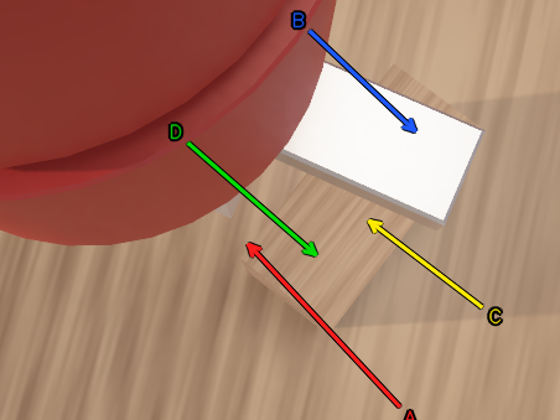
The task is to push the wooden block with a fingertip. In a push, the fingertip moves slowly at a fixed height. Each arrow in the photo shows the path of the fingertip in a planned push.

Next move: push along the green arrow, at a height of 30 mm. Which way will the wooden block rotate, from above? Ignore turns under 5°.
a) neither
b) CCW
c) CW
b
